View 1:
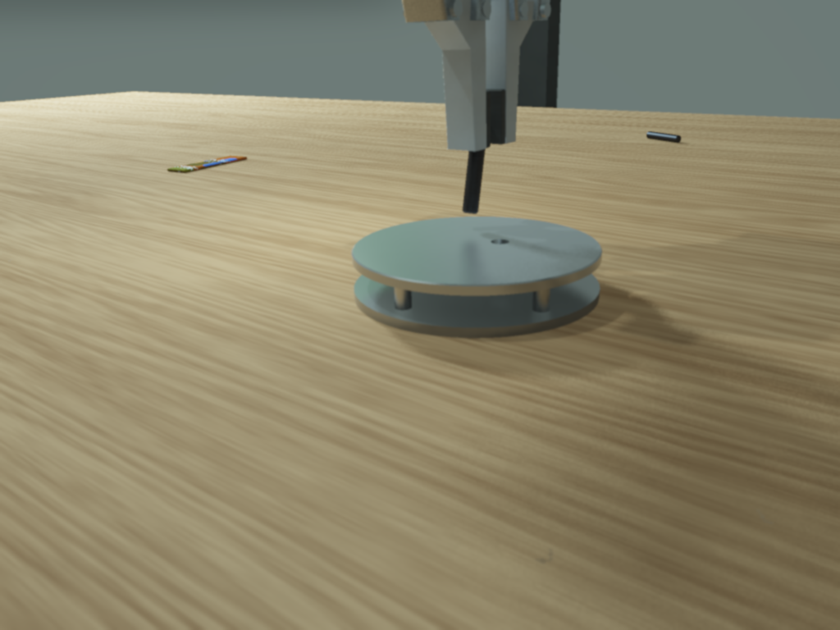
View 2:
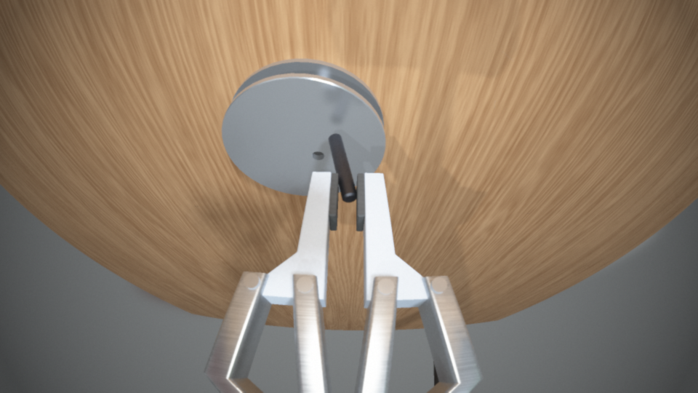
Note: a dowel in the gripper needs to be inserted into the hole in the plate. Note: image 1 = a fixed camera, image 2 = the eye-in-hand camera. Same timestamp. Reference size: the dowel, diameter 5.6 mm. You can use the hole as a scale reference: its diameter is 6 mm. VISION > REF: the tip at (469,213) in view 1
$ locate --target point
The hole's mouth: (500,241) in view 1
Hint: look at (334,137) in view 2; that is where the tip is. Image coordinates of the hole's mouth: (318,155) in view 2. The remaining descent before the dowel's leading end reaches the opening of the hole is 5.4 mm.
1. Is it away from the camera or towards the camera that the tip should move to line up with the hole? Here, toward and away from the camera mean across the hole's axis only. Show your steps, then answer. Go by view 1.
View 1: tip at (469,213), hole at (500,241)
View 2: tip at (334,137), hole at (318,155)
Let g be the gap along the axis, d the offset away from view 1's camera, and s the offset to the right in view 1
s ≈ -9.9 mm
In view 1 it looks 9.5 mm out along the axis: 0.96 g + 0.27 d + 0.01 s = 9.5
In view 2 it looks 5.9 mm across the axis (right is positive): 0.75 d + 0.66 s = 5.9
Solving: g = 5.3 mm, d = 16.6 mm
Answer: towards

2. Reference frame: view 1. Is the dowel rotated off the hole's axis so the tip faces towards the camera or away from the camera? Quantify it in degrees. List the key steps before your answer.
If it were straight, the dowel would be seen about 77° from end-on
It's seen about 88° from end-on
Its back end leans 88 - 77 = 11° away from the camera, so its tip points towards the camera
Answer: towards, 11°

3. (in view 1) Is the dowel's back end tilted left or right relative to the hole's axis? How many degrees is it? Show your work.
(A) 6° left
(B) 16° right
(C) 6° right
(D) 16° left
Tip at (469,213)
10 mm back along its center line: (473,183)
If it were straight, that would be at (469,183)
The difference has a component of 3.3 px right
At about 3.0 px/mm, that's 3.3 / 3.0 = 1.1 mm
Its back end leans asin(1.1 / 10) = 6° that way, so its tip points left
Answer: C

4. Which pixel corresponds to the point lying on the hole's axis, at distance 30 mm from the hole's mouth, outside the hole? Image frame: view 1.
(501,146)

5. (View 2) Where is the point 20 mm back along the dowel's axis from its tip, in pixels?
(344,174)

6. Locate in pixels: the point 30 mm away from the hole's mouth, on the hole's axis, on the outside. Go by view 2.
(312,210)

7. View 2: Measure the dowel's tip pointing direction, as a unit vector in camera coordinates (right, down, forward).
[-0.20, -0.81, 0.56]

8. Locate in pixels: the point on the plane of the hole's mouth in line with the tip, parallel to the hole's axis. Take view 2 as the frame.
(335,128)

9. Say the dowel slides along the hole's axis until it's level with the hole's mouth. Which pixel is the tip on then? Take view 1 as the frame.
(470,228)

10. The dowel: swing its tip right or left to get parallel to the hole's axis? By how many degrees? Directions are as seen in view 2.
right, 12°

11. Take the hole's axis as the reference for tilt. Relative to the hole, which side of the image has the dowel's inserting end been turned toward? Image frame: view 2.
Left
